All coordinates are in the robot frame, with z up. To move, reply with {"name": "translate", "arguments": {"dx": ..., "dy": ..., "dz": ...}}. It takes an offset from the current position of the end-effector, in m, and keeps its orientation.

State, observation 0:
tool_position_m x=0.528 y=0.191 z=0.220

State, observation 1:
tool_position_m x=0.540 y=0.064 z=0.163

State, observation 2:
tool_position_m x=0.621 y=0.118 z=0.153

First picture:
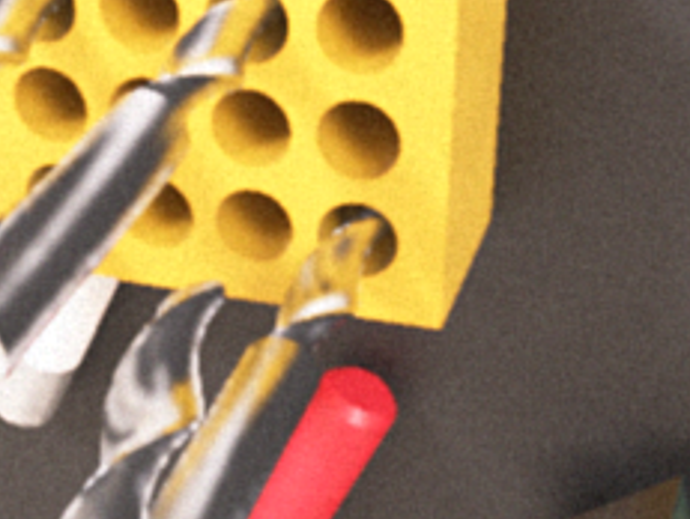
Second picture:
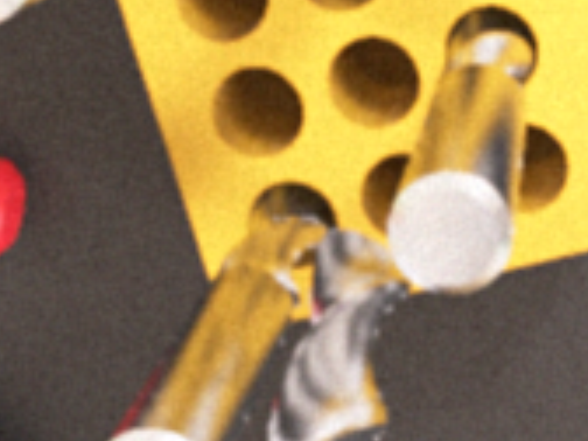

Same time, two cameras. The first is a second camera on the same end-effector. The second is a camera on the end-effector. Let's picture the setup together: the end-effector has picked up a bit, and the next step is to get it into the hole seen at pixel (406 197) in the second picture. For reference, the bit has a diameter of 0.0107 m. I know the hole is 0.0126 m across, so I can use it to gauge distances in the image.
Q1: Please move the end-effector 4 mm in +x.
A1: {"name": "translate", "arguments": {"dx": 0.004, "dy": 0.000, "dz": 0.000}}
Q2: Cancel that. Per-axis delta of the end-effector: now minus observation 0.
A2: x=0.093 y=-0.073 z=-0.067
